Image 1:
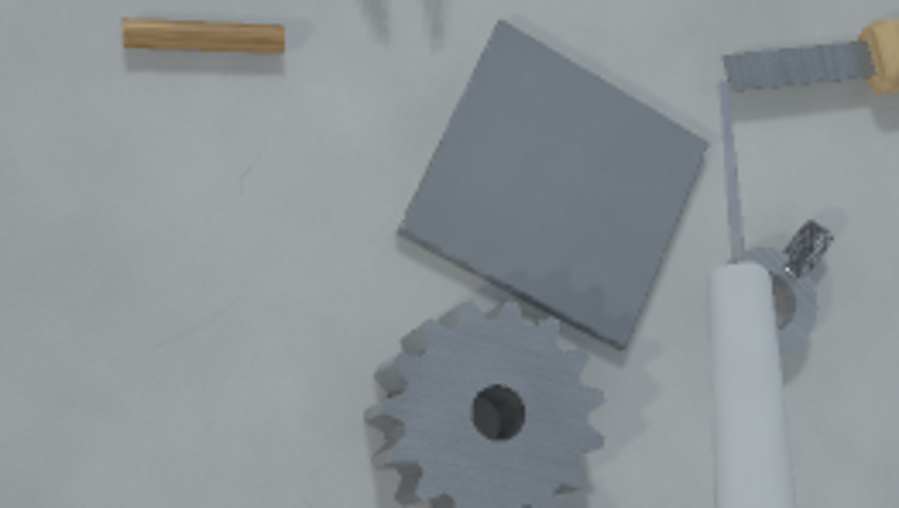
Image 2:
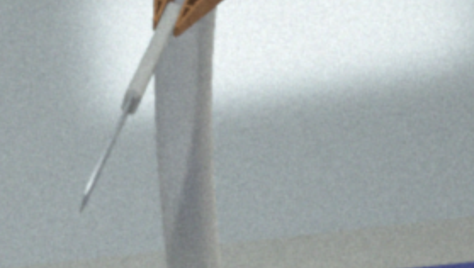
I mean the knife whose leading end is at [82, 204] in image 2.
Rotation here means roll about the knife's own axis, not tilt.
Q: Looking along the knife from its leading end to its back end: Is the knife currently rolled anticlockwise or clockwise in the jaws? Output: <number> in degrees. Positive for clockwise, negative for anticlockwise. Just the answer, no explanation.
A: 9
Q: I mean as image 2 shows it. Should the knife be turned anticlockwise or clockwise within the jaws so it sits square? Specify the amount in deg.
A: anticlockwise, 9°
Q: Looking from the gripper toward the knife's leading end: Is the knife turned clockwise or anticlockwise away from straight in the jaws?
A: anticlockwise
